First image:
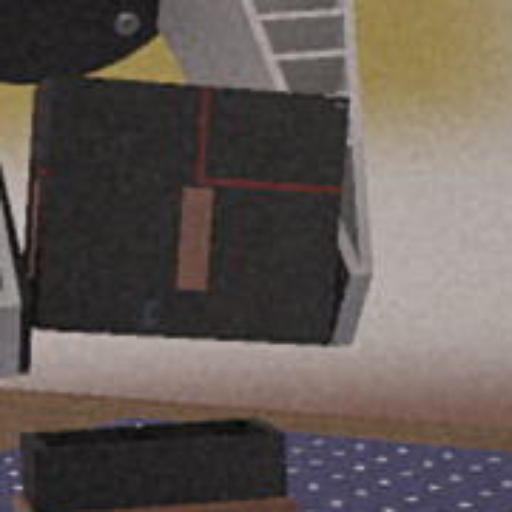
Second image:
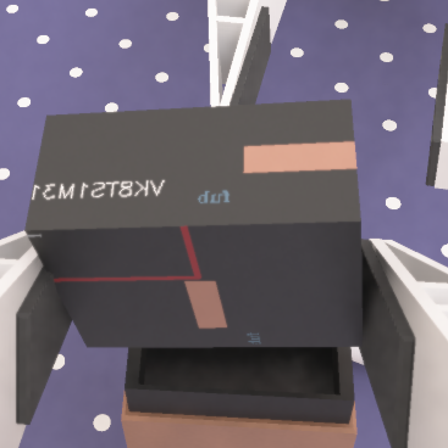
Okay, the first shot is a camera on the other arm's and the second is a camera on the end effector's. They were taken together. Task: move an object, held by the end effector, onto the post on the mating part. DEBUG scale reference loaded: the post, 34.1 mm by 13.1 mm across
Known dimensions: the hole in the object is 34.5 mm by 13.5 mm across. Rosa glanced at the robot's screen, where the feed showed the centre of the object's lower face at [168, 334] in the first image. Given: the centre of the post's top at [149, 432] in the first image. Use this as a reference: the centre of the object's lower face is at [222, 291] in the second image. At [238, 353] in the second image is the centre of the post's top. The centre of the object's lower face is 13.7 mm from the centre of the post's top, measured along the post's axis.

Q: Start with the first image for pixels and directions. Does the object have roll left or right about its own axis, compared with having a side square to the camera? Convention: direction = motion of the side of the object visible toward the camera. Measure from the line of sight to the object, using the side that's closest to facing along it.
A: Right

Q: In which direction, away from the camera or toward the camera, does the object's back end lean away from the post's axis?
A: Away

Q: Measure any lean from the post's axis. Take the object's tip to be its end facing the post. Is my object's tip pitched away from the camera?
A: No.

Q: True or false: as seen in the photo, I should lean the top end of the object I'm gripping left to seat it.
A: True

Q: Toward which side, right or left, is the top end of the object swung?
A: right

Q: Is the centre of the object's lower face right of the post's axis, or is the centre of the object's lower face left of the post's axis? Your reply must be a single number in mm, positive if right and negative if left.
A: 3.0

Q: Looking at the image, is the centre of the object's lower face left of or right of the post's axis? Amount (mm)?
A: Right, 3.0 mm

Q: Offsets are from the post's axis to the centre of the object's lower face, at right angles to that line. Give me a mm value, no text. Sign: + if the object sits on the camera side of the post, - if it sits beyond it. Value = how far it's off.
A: 2.2
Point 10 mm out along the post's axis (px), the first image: [146, 360]
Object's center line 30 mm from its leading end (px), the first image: [185, 107]
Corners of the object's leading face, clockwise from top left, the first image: [18, 322], [285, 336], [329, 346], [37, 331]
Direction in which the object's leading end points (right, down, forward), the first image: [-0.06, 1.00, 0.08]
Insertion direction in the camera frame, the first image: [0.05, 0.99, 0.12]
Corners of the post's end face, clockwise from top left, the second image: [132, 310], [349, 319], [354, 400], [124, 388]
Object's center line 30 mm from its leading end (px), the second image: [192, 173]
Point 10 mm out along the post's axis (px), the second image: [239, 322]
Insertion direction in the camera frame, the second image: [0.07, 0.66, 0.75]
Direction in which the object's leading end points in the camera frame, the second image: [0.19, 0.64, 0.74]
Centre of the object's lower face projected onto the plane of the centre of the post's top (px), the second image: [223, 335]
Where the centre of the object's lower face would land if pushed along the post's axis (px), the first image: [172, 435]

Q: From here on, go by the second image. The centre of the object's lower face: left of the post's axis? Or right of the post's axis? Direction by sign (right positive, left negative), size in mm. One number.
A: -2.4

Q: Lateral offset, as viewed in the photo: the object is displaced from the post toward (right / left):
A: Left
